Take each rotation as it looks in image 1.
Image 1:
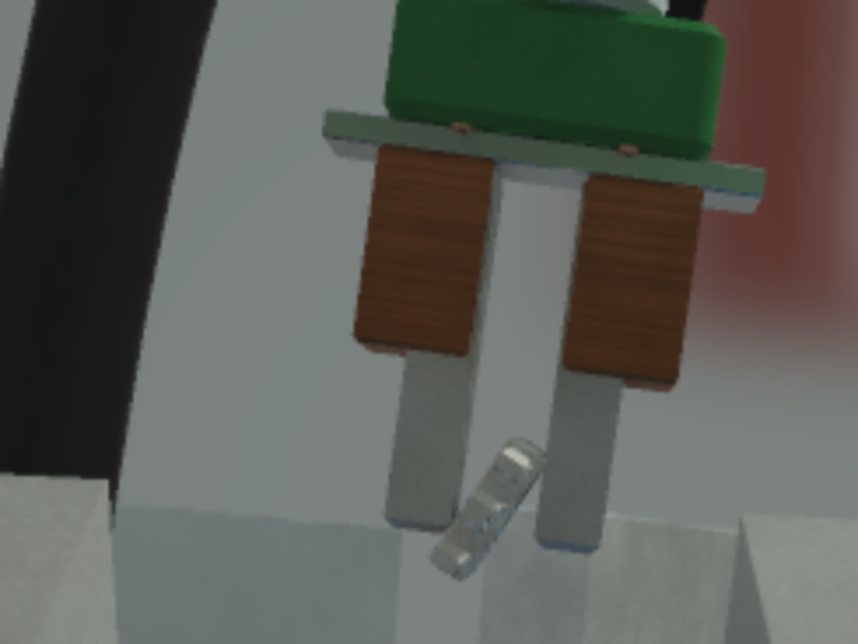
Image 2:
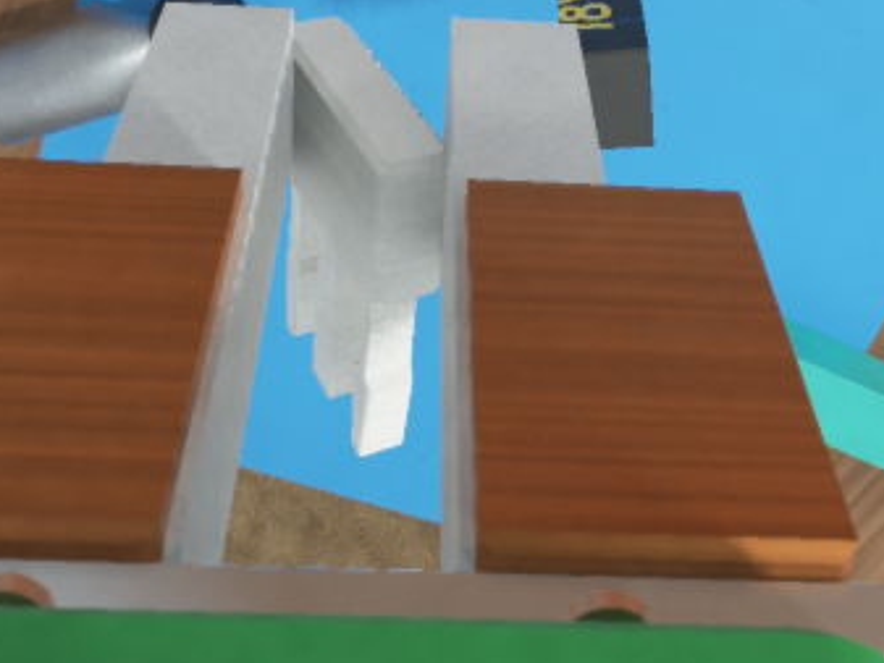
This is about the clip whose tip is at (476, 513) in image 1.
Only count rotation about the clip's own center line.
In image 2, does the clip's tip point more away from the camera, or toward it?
Away

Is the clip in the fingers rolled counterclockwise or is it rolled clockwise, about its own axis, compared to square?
Clockwise

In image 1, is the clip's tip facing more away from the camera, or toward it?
Toward

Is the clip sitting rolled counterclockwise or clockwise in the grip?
Clockwise
